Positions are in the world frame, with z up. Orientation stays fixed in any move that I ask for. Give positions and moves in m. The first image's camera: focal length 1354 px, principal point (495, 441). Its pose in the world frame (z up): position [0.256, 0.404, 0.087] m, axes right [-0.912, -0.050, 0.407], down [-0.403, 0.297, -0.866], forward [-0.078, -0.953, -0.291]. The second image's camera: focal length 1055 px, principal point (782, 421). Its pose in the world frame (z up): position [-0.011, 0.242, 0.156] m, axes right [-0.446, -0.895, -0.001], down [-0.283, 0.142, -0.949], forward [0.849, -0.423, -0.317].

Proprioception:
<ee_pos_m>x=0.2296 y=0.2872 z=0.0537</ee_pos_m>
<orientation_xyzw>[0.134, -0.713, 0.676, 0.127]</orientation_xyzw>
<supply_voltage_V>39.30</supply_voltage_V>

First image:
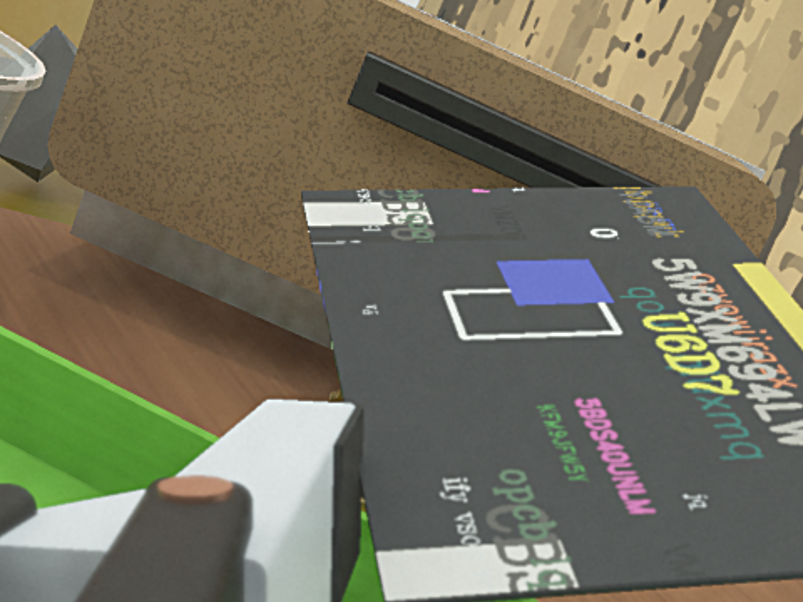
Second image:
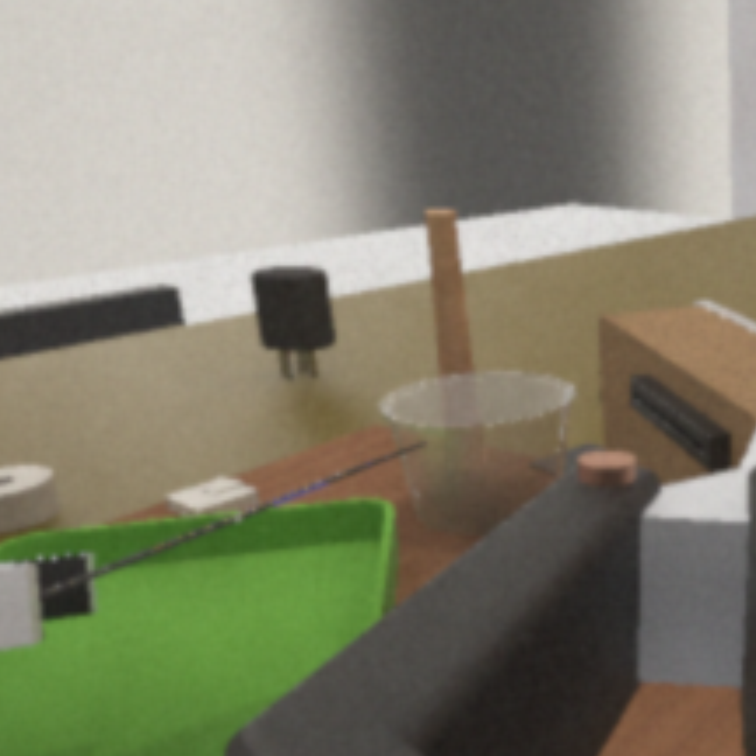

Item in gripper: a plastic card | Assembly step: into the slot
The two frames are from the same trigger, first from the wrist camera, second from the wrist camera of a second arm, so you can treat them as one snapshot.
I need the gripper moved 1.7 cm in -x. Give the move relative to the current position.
x=-0.0170 y=0.0000 z=0.0000
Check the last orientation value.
[0.134, -0.713, 0.676, 0.127]
